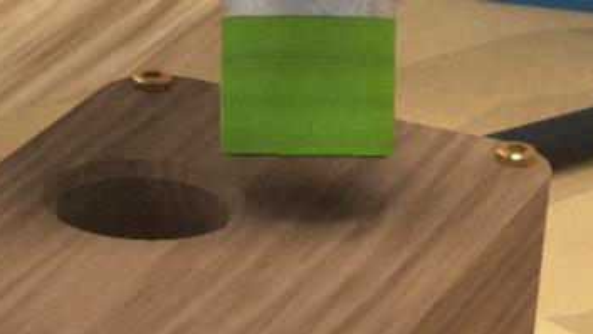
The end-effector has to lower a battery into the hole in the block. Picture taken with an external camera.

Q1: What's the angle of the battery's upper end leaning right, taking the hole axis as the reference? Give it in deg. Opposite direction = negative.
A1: -2
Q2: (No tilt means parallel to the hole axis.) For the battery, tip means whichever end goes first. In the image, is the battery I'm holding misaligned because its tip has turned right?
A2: Yes
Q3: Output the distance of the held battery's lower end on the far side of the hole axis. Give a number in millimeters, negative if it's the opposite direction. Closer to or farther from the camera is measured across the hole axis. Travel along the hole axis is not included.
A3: 0.6
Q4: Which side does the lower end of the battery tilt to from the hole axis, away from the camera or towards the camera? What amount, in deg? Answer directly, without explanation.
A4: 22° towards
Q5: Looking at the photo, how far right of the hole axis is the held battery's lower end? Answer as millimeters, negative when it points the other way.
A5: 19.4
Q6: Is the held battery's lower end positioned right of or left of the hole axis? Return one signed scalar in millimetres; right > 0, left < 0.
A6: 19.4
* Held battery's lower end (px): (306, 156)
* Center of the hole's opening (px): (143, 198)
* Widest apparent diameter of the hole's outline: 177 px
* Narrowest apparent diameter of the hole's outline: 70 px
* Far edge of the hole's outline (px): (147, 164)
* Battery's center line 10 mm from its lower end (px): (307, 72)
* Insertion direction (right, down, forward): [-0.06, 0.88, 0.47]
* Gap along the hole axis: 6.4 mm
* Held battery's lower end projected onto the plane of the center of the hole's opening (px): (303, 205)
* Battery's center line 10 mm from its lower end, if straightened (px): (311, 78)
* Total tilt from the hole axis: 22°
